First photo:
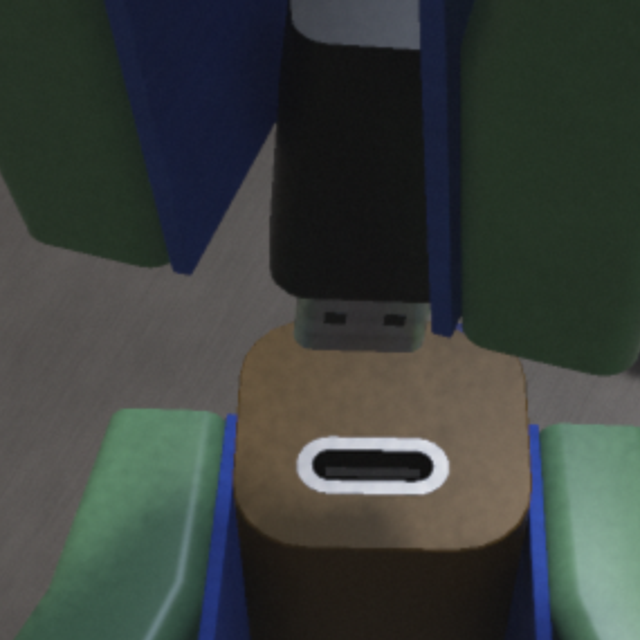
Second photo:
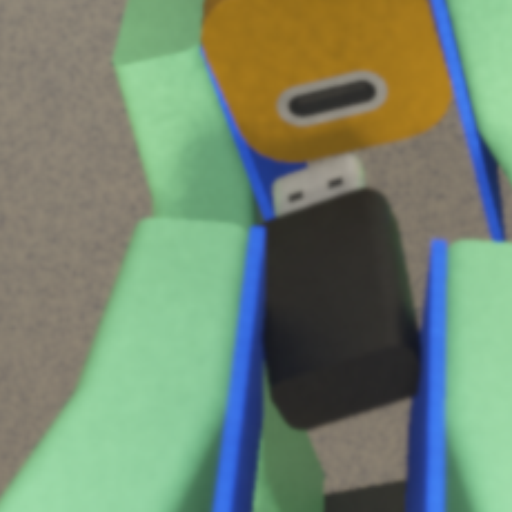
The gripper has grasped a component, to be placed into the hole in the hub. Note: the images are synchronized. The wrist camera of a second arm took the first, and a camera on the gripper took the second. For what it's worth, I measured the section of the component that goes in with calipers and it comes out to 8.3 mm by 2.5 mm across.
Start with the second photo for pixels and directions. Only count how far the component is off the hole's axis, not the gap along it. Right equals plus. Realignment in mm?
1.5 mm
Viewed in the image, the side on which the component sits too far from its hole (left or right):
Left
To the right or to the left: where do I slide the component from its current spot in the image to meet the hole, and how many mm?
To the right, 1.5 mm
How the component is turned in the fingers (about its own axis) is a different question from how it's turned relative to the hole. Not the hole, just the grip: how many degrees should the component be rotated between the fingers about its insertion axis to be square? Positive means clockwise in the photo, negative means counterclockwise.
23°
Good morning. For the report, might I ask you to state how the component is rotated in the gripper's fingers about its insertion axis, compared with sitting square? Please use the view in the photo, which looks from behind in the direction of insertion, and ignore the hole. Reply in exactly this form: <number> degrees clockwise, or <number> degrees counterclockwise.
23 degrees counterclockwise
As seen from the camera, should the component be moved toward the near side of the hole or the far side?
far
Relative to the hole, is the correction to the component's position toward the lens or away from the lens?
Away from the lens
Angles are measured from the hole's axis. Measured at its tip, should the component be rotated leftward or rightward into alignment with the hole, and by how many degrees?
Rightward, 5°
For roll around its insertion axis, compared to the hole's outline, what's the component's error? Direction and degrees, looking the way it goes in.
Counterclockwise 4°
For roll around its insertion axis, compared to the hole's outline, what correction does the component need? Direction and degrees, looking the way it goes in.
Clockwise 4°
